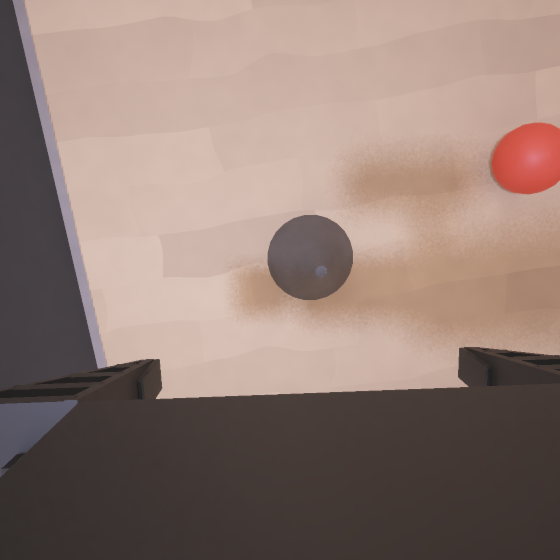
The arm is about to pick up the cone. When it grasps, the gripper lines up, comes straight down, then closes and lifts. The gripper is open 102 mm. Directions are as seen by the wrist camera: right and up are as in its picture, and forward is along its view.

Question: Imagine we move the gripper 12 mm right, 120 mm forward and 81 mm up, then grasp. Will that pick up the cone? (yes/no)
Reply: no

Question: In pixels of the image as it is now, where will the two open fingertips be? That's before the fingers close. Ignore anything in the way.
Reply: (236, 204) and (394, 198)

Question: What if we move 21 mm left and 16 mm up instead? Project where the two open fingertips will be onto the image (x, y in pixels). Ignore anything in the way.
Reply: (101, 326) and (398, 315)

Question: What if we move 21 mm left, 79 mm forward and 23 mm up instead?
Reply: (166, 297) and (354, 290)

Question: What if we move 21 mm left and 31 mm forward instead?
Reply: (133, 356) and (374, 347)

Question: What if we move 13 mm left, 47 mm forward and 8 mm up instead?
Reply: (163, 333) and (384, 324)

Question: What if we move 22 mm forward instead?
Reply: (178, 360) and (433, 350)

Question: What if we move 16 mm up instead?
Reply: (161, 327) and (457, 315)

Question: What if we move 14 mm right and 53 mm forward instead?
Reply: (224, 347) and (438, 339)
